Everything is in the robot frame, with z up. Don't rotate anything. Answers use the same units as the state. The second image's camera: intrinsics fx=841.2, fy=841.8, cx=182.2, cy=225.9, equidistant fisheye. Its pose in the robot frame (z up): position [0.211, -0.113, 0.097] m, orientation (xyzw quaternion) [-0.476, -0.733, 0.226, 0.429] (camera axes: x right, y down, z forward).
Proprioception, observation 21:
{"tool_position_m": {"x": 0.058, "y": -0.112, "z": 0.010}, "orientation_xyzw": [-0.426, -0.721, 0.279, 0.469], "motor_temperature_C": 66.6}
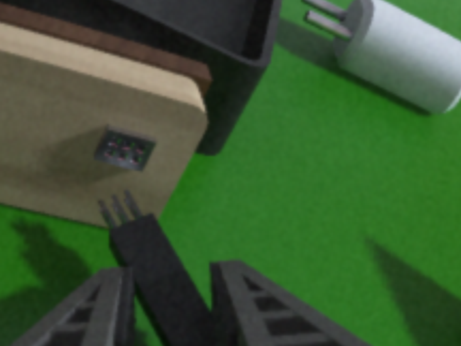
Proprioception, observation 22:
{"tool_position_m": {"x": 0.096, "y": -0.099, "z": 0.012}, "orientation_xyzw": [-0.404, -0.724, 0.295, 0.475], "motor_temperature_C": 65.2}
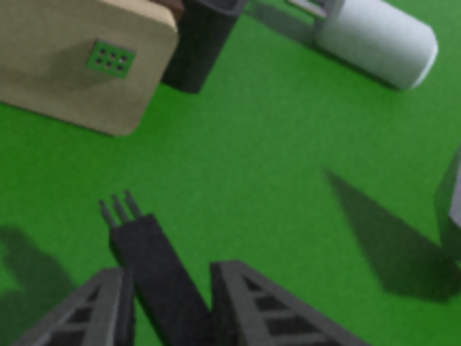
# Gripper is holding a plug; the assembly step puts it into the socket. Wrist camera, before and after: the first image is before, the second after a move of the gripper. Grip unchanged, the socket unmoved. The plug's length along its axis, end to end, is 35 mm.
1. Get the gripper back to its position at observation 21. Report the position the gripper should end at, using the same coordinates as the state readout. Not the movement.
{"x": 0.058, "y": -0.112, "z": 0.010}
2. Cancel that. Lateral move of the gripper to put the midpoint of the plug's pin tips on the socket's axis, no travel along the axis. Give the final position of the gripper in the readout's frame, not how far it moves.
{"x": 0.096, "y": -0.099, "z": 0.018}
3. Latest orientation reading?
[-0.404, -0.724, 0.295, 0.475]
